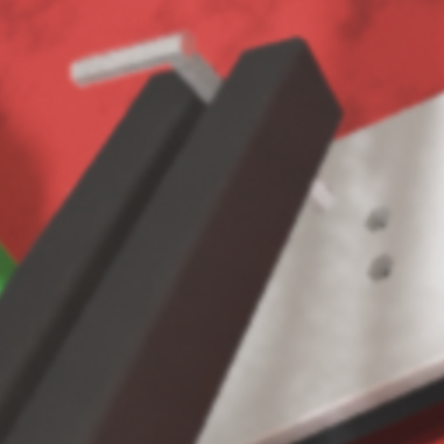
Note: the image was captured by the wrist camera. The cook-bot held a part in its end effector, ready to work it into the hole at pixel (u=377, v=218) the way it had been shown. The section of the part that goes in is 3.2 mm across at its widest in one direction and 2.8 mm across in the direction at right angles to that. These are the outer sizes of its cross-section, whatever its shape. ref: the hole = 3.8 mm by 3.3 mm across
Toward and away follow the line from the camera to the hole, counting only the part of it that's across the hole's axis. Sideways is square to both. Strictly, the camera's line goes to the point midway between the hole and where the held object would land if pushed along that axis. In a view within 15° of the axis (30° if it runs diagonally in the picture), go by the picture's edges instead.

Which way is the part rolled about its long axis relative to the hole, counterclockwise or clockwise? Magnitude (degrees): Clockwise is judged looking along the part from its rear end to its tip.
Unclear from this view: probably between 41 degrees clockwise and 4 degrees counterclockwise. A closer look or another angle would help.

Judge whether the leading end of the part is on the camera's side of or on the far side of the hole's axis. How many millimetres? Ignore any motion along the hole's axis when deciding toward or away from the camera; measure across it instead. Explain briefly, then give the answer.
Tip at [324, 202], hole at [377, 218]
Gap along the axis ≈ 11.0 mm
Pushed straight in, it lands at [365, 245]
Its miss has a component of 9.3 px towards the camera
Scale that way ≈ 5.82 px/mm
Offset = 9.3 / 5.82 = 1.6 mm
Answer: 1.6 mm to the camera's side

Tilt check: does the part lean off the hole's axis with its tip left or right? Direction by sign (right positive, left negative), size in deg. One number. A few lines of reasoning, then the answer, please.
Tip at [324, 202]
30 mm back along its center line: [193, 65]
If it were straight, that would be at [193, 65]
The difference has a component of 0.0 px right
At about 10.21 px/mm, that's 0.0 / 10.21 = 0.0 mm
Its rear end leans asin(0.0 / 30) = 0° that way
Answer: 0

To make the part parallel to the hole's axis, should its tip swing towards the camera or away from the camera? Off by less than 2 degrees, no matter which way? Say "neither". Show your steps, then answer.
If it were straight, the part would be seen about 44° from end-on
It's seen about 44° from end-on
Its rear end leans 44 - 44 = 0°
Answer: neither
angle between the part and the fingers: 72 degrees
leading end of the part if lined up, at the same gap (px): [337, 175]
